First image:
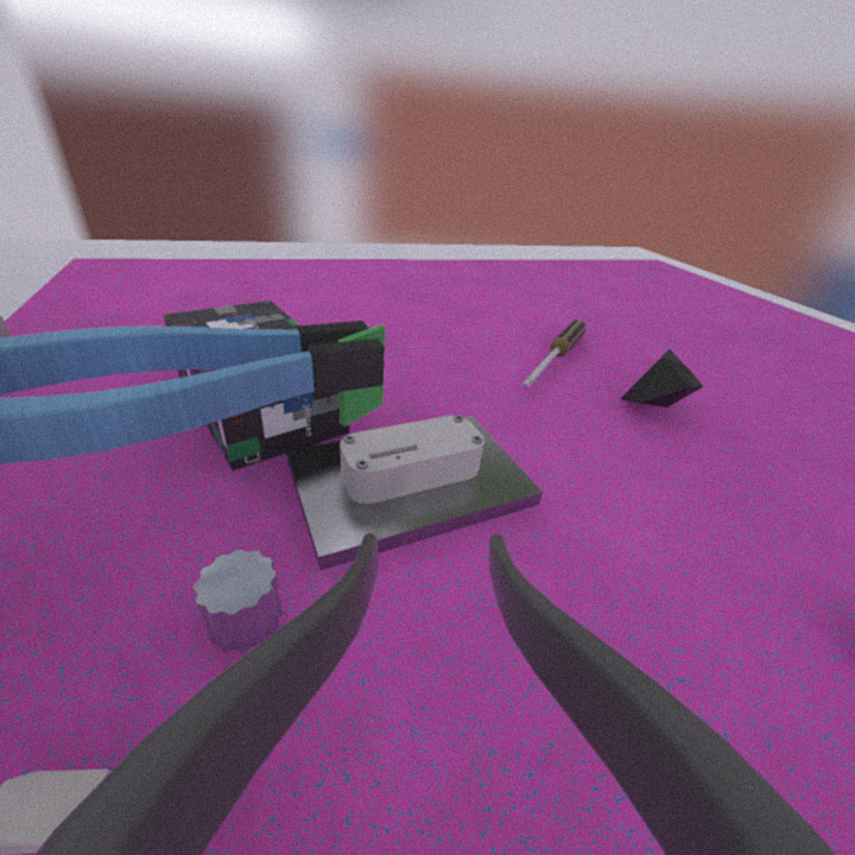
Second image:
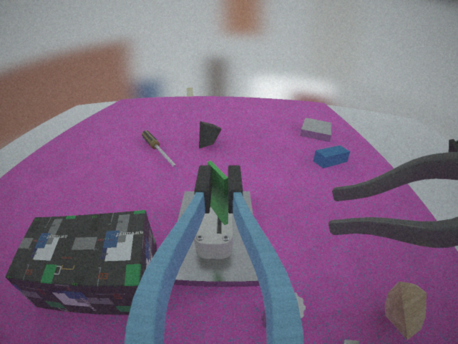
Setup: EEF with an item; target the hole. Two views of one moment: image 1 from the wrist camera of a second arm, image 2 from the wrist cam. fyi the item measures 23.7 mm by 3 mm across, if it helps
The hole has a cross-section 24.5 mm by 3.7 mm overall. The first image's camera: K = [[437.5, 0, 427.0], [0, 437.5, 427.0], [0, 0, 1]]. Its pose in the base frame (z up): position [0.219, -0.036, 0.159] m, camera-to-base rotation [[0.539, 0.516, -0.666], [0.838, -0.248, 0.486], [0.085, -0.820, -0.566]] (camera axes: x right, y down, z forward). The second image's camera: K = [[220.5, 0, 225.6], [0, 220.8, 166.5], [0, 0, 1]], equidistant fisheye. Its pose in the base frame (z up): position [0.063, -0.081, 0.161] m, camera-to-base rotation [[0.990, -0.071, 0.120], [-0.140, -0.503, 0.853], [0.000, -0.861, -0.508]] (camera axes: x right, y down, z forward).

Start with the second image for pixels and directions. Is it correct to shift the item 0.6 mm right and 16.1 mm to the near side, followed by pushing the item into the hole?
Not yet. That move goes the wrong way. Twist the item 28° clockwise, as seen from its rear end. Move the item 0.6 mm right and 16.1 mm to the far side. Then slide it straight in.
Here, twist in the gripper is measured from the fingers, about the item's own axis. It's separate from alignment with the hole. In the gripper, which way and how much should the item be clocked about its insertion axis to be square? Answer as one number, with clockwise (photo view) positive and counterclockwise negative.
28°
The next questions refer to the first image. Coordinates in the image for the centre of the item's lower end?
(362, 414)
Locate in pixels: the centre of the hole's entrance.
(394, 451)
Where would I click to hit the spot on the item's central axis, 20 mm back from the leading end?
(362, 373)
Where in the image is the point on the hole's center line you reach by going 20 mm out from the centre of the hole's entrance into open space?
(396, 416)
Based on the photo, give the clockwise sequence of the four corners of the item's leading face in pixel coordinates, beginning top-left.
(339, 424), (378, 402), (382, 405), (344, 426)
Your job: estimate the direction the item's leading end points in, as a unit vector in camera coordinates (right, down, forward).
[-0.09, 0.82, 0.57]
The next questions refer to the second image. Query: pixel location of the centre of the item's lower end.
(218, 214)
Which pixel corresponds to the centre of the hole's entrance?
(219, 222)
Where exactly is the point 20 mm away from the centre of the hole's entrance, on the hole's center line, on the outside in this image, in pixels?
(218, 204)
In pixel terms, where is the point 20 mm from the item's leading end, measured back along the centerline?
(217, 192)
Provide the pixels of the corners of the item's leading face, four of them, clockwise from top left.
(209, 205), (213, 204), (228, 224), (224, 225)
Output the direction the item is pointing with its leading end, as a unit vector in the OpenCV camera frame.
[0.00, 0.86, 0.51]
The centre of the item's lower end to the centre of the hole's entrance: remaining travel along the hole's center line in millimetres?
24.6 mm
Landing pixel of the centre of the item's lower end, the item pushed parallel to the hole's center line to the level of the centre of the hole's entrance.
(219, 237)
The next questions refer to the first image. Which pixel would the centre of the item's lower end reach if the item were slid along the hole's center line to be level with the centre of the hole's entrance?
(362, 458)
